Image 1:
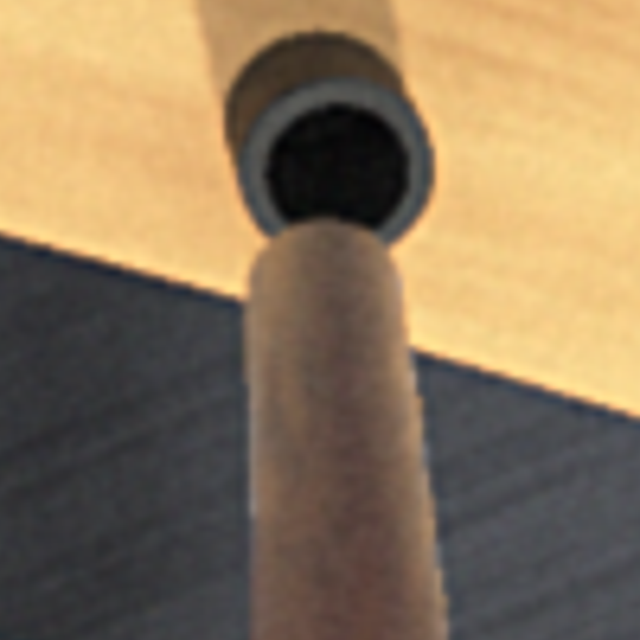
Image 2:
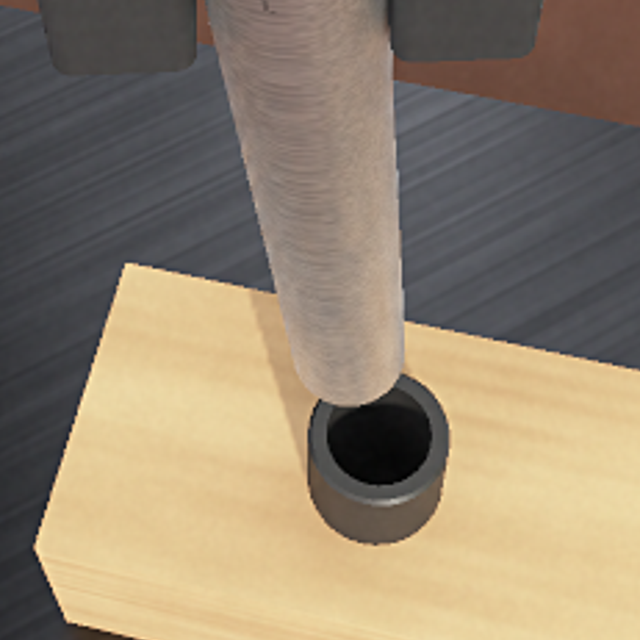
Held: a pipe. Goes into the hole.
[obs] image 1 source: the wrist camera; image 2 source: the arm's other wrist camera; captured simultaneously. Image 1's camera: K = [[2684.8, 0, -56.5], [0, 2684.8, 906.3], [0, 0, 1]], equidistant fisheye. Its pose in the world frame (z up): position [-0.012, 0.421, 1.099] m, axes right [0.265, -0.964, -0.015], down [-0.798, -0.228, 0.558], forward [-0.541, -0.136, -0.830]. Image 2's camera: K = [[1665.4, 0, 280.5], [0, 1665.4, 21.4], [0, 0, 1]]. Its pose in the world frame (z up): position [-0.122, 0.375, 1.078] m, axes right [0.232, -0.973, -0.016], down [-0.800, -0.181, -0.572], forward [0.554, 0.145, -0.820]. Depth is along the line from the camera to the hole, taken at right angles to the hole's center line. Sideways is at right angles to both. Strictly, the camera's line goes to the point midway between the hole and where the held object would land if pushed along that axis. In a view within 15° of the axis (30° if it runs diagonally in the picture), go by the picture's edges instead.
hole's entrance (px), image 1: [337, 173]
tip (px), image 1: [324, 291]
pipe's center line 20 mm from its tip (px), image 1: [337, 454]
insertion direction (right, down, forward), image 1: [0.01, -0.56, 0.83]
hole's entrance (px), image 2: [379, 434]
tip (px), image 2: [348, 350]
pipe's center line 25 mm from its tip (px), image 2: [334, 249]
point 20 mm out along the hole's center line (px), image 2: [386, 349]
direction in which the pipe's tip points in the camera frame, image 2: [0.08, 0.47, 0.88]
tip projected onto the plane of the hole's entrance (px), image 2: [344, 442]
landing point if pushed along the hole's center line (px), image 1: [288, 181]

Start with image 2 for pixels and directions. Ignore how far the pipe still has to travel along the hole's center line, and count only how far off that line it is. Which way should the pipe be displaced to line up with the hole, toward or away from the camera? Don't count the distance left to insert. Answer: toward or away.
away

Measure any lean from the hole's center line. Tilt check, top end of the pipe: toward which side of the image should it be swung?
Right

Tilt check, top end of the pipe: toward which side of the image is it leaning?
Left

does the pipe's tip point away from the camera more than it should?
yes

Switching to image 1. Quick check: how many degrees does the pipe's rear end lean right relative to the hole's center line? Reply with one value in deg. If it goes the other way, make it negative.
-5.9

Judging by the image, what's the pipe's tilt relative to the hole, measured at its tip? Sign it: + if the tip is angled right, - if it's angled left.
5.9°
